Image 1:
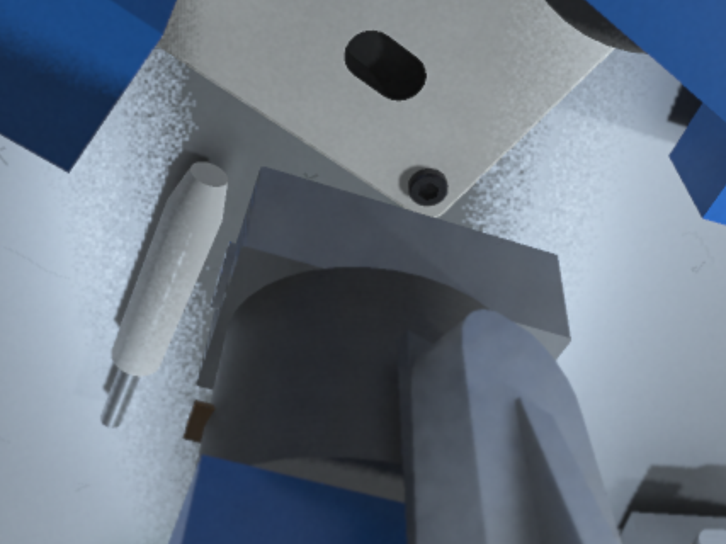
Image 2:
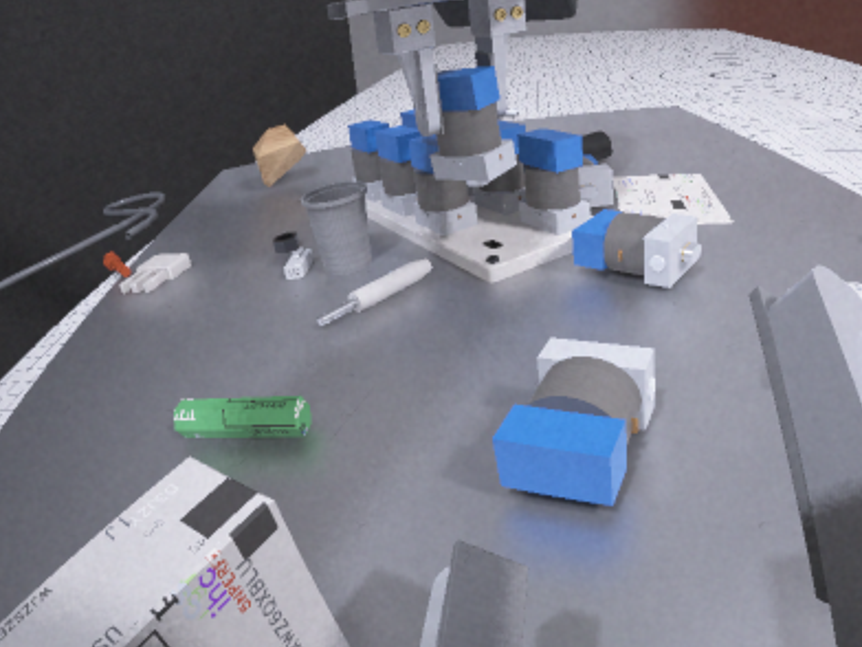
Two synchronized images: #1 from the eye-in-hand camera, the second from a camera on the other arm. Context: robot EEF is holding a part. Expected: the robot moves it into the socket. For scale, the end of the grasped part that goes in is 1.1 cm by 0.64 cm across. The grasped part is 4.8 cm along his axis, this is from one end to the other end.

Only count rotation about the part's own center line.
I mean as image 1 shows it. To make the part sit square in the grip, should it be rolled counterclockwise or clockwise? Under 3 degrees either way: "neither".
clockwise

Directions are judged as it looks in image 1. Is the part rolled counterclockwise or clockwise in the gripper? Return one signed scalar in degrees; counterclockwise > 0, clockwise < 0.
19

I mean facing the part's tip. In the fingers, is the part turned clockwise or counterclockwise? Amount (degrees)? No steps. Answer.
clockwise, 19 degrees

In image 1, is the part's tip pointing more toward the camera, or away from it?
away
